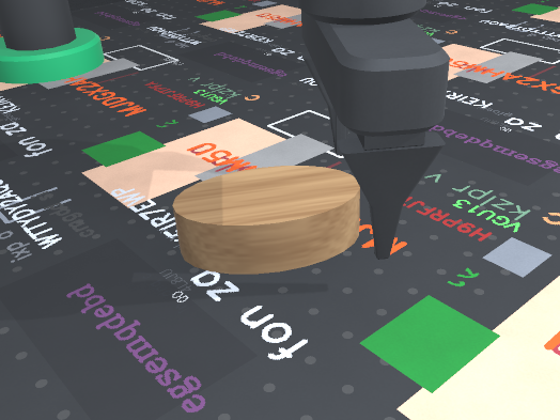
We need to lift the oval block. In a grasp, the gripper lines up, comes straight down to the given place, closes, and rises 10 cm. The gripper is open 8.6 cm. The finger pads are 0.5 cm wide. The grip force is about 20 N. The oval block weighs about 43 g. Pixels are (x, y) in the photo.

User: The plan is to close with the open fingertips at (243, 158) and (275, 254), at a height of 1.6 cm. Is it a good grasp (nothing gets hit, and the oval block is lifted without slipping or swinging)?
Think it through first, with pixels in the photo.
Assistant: Way in: clear.
The fingers overlap it by 0.7 cm from their tips.
Width at the pads: 4.8 cm
Once gripped, the pads press on it about 5° from head-on.
Weight: about 43 g
Center of mass: (269, 216), 0.4 cm horizontally from the middle of where it's gripped
The pads can hold that.
Answer: Yes.
